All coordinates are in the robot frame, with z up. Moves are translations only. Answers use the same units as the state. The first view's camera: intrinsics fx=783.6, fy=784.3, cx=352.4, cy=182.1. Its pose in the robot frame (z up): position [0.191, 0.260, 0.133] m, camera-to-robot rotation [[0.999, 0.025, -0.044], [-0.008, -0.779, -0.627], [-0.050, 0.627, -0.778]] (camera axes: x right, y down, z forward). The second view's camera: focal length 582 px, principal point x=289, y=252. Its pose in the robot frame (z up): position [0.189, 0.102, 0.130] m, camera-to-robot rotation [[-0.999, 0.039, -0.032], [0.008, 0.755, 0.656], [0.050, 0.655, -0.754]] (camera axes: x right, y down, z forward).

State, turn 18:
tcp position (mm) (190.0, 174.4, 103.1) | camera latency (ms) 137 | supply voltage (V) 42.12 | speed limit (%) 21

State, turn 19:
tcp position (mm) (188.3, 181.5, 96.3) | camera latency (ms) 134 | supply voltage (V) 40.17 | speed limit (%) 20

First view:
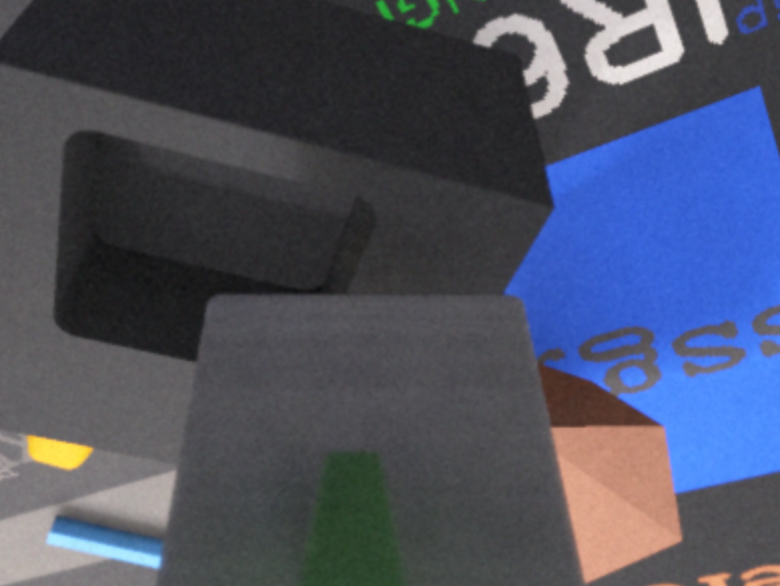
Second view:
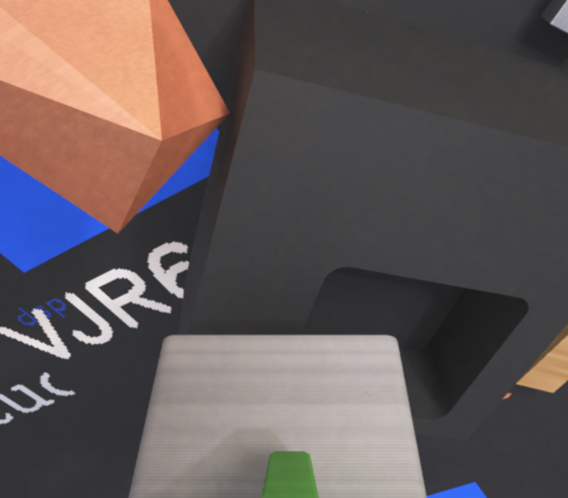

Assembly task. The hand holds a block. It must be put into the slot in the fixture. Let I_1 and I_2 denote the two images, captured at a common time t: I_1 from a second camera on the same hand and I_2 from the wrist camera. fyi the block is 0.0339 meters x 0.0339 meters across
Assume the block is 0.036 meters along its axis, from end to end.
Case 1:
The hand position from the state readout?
(188.3, 181.5, 96.3)
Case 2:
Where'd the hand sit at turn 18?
(190.0, 174.4, 103.1)
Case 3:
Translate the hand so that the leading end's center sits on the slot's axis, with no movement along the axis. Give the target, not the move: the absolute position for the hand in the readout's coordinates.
(166.8, 186.6, 96.3)
